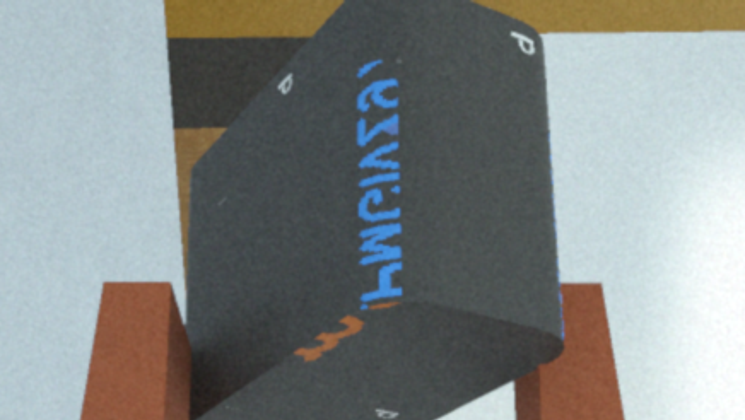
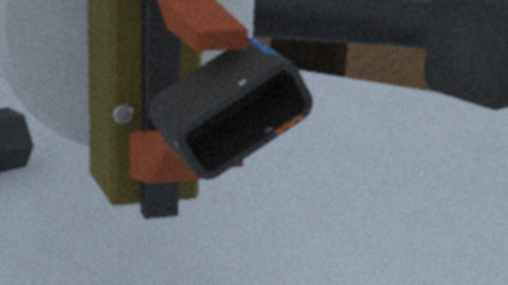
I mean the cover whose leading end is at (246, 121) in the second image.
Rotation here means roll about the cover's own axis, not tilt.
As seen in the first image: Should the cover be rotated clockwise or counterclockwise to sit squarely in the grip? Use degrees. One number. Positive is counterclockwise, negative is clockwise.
+31
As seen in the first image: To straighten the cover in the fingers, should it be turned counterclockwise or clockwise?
Counterclockwise
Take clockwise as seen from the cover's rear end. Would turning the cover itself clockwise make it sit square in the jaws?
No
